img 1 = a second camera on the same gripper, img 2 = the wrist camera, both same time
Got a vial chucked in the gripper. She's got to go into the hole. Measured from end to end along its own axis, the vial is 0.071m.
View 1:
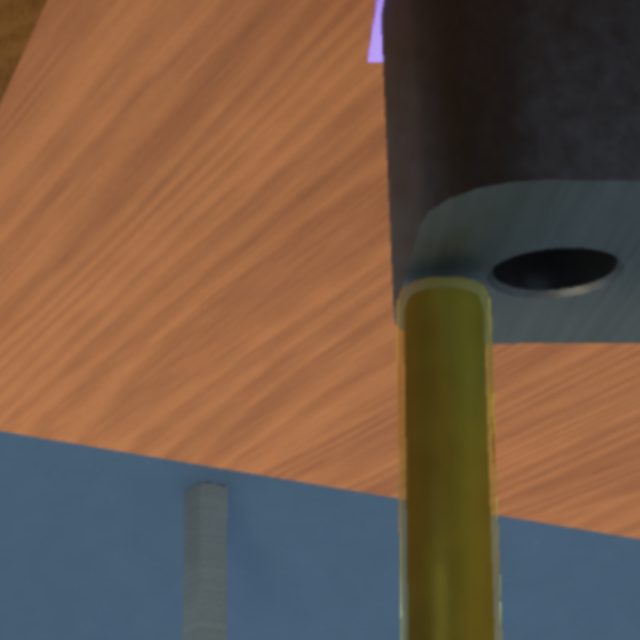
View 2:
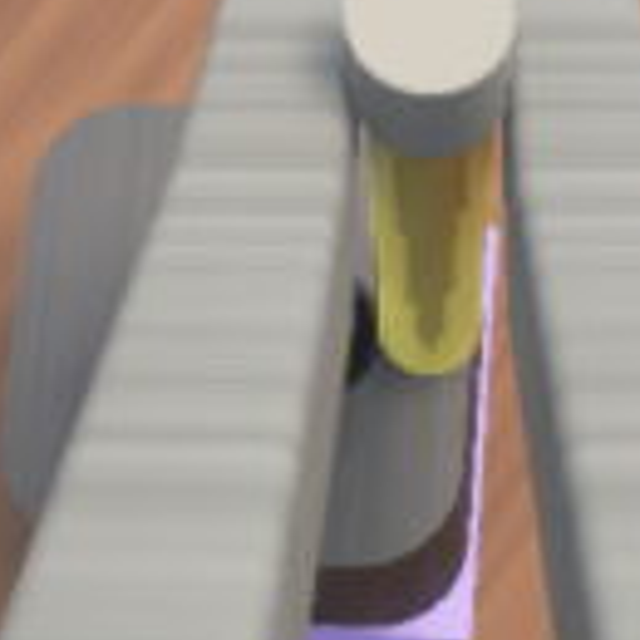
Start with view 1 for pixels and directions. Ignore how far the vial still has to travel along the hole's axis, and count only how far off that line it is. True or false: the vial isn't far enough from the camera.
True
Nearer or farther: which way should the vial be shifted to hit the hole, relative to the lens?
Farther
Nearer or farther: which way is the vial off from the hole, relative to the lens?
Nearer
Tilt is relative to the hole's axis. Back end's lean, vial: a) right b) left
b
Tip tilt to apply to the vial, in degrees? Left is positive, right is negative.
+2°
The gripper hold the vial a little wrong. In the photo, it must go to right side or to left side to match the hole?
Right side
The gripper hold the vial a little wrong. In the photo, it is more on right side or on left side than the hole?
Left side
